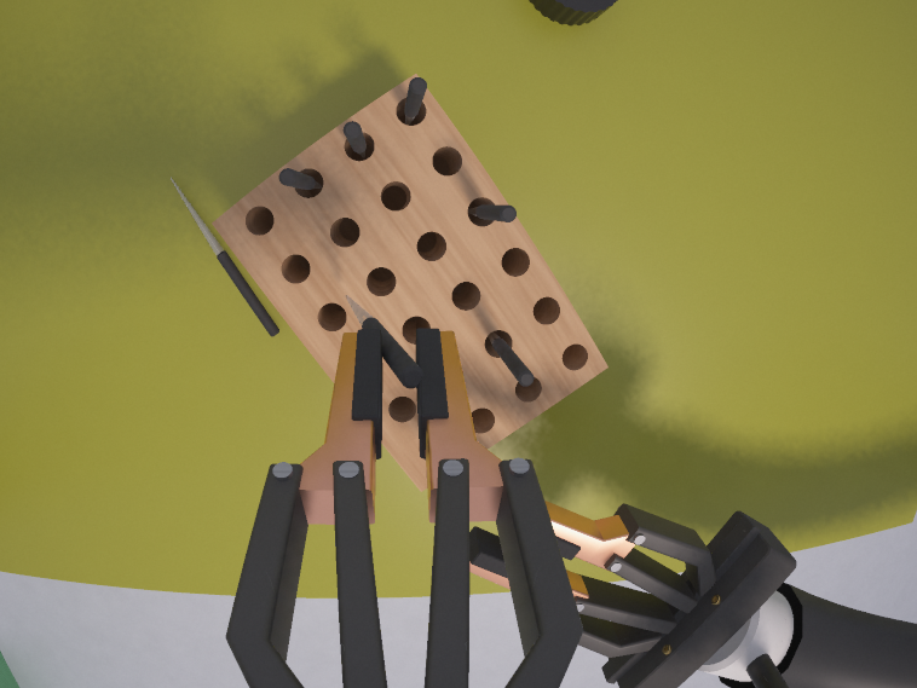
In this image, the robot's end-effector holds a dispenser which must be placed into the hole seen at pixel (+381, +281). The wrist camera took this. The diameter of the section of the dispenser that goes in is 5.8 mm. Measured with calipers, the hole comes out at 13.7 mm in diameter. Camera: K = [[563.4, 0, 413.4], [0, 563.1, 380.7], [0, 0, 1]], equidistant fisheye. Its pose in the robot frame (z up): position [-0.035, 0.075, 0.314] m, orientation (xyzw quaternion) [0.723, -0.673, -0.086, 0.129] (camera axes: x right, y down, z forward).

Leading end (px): x=346, y=296
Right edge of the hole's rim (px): x=396, y=281
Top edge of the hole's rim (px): x=381, y=267
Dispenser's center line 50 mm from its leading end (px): x=368, y=322
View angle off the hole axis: 8°
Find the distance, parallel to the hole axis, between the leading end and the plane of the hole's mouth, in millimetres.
Hard to tell from nearly end-on: about 0 to 18 mm. A side view would help.
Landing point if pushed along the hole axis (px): x=348, y=292
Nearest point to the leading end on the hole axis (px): x=381, y=285
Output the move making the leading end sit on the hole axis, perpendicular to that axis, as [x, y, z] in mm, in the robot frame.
[5.7, -14.9, 0.0]
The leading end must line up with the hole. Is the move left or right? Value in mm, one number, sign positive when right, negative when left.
15.3
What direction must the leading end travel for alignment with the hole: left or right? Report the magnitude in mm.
Right, 15.3 mm
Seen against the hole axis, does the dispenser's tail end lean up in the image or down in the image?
Down
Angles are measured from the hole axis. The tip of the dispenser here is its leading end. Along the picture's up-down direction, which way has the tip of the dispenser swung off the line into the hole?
Upward
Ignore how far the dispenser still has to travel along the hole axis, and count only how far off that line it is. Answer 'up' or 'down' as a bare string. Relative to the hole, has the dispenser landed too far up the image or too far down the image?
down
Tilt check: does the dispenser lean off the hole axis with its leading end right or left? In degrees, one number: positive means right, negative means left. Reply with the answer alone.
-13
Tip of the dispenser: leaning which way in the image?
Left
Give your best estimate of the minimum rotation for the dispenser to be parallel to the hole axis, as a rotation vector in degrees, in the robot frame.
[-13, 2, 0]
